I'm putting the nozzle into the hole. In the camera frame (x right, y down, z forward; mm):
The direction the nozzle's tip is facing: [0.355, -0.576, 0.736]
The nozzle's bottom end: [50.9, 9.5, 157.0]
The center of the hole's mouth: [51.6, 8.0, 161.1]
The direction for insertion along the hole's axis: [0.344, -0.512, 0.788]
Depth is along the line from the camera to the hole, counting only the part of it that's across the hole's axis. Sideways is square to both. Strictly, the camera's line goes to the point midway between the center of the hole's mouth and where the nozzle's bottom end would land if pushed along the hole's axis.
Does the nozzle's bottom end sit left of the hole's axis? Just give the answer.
no

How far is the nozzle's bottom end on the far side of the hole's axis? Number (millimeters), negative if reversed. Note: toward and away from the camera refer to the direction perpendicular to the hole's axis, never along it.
-0.9

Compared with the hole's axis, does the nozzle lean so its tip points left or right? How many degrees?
right, 1.0°

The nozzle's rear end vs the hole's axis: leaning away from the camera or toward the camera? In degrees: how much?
away, 4.7°
